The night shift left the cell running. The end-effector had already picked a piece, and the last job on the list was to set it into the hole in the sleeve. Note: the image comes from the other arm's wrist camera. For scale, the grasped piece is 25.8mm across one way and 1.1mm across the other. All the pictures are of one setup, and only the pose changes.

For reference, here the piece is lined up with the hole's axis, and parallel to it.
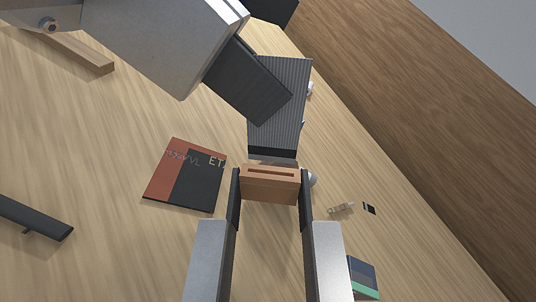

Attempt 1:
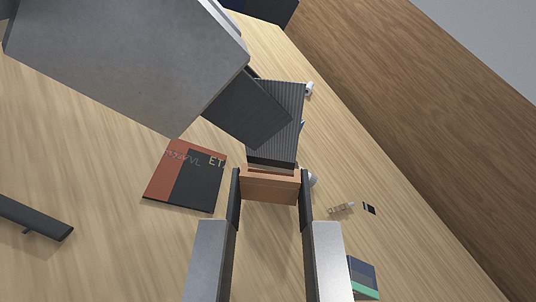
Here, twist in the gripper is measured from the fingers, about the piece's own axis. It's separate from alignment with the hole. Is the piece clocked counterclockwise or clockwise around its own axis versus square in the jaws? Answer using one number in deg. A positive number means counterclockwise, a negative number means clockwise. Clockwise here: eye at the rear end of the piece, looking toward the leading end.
-24
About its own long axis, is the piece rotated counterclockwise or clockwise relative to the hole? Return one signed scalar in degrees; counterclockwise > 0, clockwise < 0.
-5
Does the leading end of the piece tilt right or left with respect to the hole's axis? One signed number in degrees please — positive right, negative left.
3
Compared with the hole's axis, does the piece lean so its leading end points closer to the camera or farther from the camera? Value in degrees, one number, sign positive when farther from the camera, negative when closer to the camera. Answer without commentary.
8
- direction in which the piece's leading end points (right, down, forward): [0.02, 0.66, 0.75]

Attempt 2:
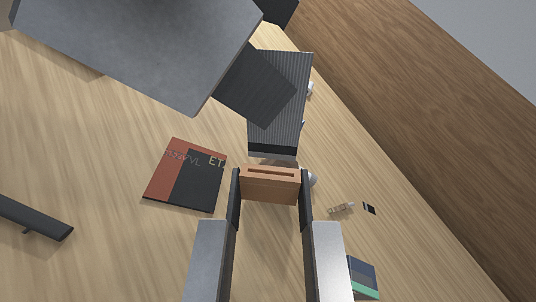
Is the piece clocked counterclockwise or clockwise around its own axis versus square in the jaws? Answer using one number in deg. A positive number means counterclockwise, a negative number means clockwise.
-30
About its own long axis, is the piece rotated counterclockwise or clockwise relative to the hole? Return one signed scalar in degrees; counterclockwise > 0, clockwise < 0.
0
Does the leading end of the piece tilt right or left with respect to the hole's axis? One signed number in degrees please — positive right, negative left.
0
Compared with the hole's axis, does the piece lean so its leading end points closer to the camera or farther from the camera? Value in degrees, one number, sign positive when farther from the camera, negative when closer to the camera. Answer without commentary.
0
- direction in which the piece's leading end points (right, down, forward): [-0.03, 0.76, 0.65]

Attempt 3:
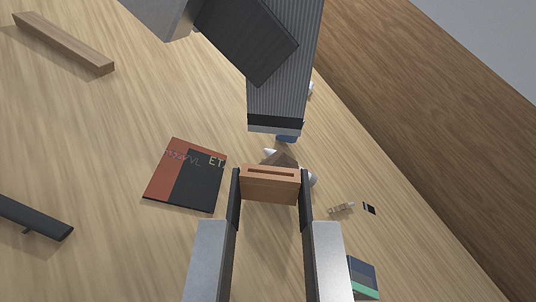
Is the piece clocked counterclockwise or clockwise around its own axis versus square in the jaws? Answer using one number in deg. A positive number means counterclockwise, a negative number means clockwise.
7
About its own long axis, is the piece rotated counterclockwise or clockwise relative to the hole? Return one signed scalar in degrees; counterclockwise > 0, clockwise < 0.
0
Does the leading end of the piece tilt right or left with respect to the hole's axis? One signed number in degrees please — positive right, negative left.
0
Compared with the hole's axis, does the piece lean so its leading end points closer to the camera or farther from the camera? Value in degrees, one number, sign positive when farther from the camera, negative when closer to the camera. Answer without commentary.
0
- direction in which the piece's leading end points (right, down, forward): [-0.03, 0.76, 0.65]

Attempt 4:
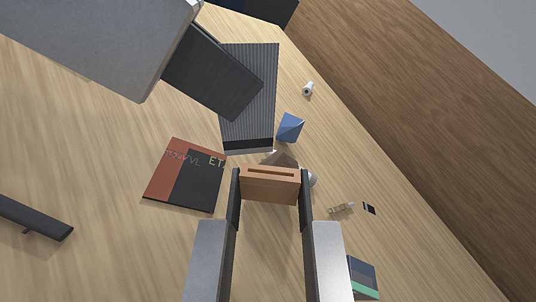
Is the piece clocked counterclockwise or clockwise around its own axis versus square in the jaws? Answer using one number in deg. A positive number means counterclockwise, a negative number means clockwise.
0
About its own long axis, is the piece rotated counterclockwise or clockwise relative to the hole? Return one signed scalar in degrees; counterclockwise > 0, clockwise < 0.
17
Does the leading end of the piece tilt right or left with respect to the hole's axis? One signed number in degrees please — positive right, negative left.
0
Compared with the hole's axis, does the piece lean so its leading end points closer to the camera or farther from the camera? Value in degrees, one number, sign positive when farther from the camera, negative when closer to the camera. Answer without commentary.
3
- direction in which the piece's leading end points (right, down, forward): [-0.03, 0.73, 0.69]

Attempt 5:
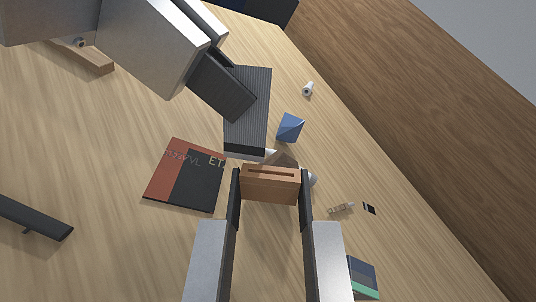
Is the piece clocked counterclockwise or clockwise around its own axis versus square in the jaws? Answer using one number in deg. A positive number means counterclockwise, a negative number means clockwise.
0
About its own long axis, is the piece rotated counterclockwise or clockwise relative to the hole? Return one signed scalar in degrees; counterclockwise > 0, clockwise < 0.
-3
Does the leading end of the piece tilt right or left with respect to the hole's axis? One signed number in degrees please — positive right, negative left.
-4
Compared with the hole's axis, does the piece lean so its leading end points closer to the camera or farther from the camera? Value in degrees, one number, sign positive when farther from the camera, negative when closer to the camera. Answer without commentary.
-15
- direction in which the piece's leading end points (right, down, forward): [-0.09, 0.90, 0.43]
